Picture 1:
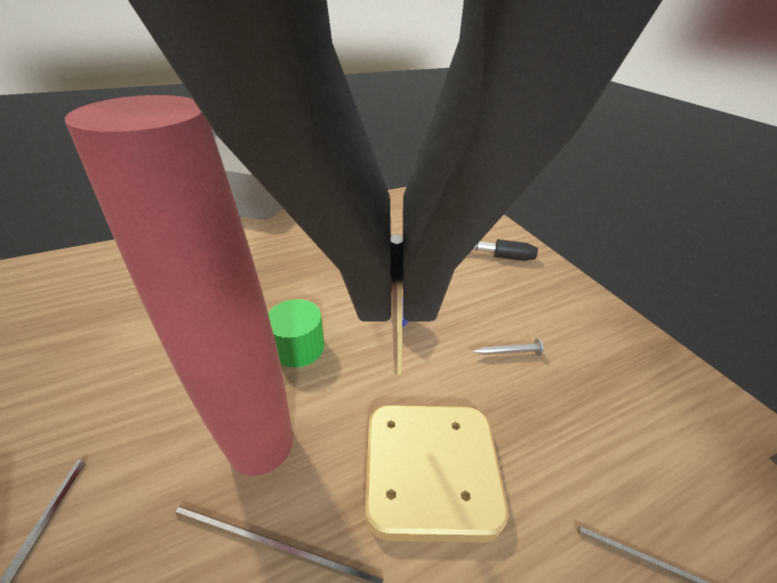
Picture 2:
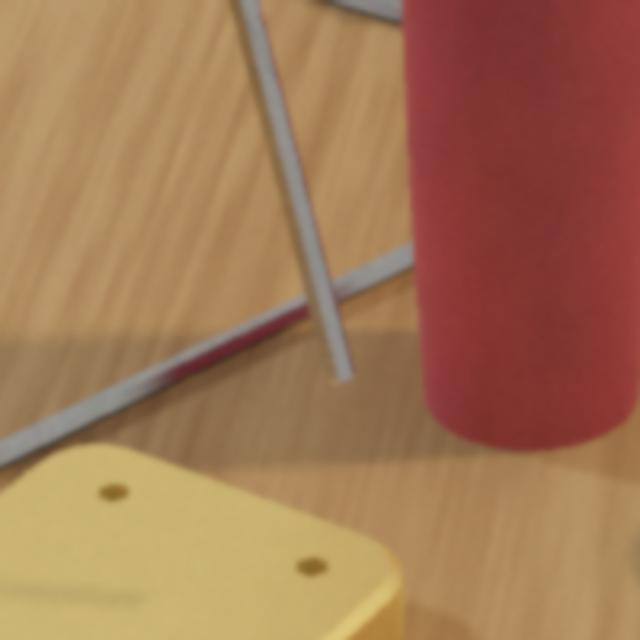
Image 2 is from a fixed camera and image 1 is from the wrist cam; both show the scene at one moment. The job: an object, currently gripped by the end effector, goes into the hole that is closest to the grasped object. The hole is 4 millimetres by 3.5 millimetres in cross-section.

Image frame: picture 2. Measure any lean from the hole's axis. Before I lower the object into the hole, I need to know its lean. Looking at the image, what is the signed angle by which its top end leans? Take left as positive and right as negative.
11.9°
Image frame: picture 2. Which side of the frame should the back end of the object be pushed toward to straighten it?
Right
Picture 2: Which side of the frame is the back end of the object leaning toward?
Left
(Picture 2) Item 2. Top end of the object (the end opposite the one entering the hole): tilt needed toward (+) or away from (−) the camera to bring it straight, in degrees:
12.6°
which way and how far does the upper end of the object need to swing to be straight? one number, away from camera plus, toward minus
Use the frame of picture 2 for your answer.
-12.6°
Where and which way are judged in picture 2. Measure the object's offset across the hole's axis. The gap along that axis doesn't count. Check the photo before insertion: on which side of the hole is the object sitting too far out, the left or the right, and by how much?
The right, 3.9 mm
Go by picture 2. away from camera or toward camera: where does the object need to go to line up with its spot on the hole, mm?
away from camera, 4.5 mm
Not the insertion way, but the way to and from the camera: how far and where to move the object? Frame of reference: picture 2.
4.5 mm farther from the camera
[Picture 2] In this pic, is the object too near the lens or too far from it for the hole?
Too near
